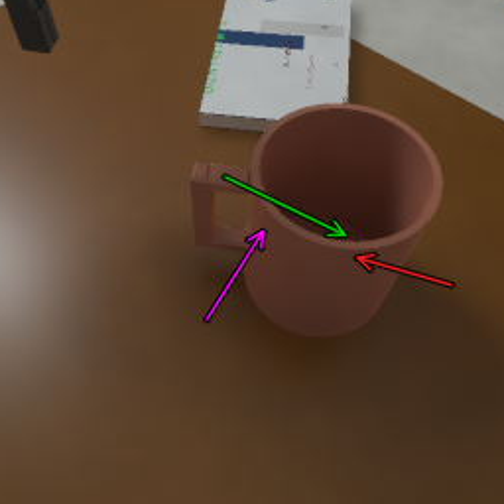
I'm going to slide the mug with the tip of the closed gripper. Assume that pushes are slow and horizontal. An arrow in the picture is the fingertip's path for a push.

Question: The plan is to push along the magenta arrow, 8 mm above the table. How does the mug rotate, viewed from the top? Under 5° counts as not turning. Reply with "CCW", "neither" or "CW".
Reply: CW
